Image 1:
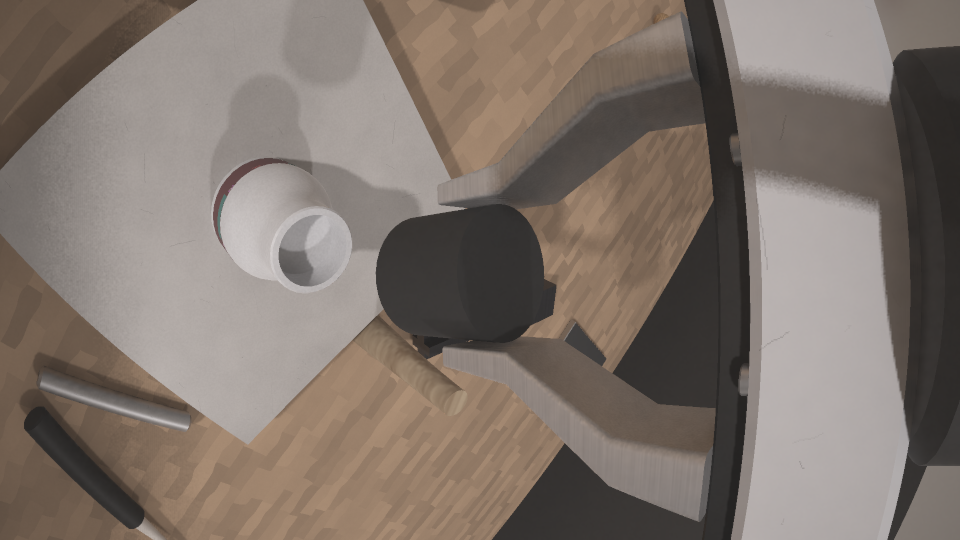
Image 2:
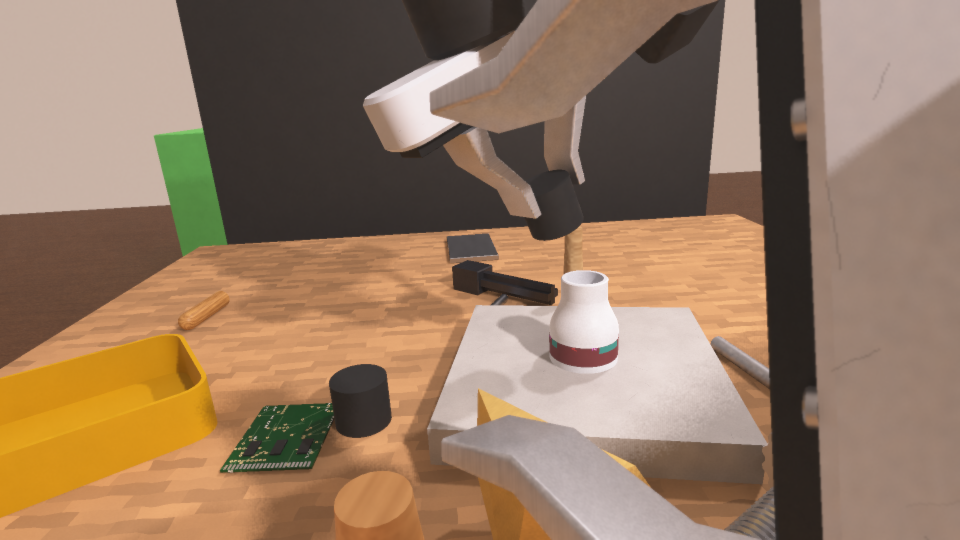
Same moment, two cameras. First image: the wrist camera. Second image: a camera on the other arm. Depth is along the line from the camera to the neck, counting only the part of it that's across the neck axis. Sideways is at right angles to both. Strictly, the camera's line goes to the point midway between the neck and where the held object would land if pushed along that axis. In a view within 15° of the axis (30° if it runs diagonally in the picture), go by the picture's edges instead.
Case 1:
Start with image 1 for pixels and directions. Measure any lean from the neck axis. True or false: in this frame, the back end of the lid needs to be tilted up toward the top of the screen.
False
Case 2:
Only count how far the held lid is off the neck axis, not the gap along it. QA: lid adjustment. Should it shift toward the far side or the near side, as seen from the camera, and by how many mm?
Near side, 16.1 mm
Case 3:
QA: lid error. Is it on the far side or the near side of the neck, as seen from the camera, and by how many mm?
Far side, 16.1 mm
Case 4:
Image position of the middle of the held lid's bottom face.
[422, 276]
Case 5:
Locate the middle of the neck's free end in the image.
[313, 251]
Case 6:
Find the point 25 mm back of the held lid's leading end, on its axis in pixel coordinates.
[495, 273]
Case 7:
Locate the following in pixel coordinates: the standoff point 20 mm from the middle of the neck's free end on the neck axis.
[344, 275]
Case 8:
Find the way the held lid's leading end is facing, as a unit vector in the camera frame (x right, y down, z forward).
[-0.75, 0.03, 0.66]
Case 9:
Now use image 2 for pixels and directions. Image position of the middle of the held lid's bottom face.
[557, 225]
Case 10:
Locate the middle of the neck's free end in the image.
[584, 277]
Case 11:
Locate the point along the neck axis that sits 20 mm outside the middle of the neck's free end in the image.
[585, 243]
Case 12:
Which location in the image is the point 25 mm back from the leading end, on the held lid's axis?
[543, 188]
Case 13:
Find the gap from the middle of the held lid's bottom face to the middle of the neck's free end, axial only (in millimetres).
27.3 mm
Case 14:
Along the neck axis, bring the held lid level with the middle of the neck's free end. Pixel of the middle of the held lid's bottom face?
[557, 270]
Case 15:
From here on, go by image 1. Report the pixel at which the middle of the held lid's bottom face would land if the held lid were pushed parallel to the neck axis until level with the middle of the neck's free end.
[371, 245]
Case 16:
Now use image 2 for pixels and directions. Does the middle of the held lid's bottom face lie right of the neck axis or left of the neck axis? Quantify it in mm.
left, 15.6 mm
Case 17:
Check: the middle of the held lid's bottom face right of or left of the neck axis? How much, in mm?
left, 15.6 mm
